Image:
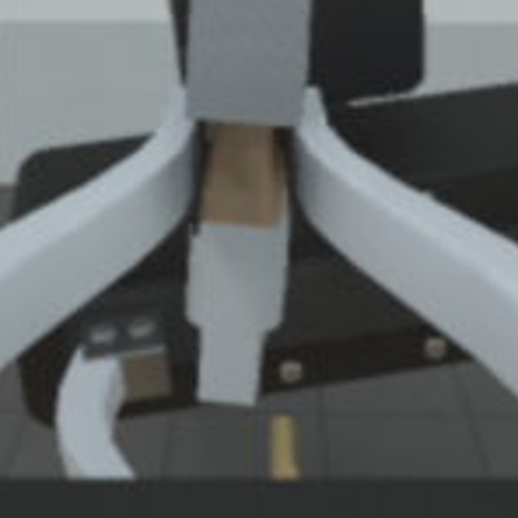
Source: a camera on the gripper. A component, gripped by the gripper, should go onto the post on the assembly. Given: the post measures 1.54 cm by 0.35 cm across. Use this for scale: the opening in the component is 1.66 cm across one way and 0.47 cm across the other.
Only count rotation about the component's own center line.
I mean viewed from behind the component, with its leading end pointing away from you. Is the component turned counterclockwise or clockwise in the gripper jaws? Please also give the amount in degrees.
5 degrees clockwise
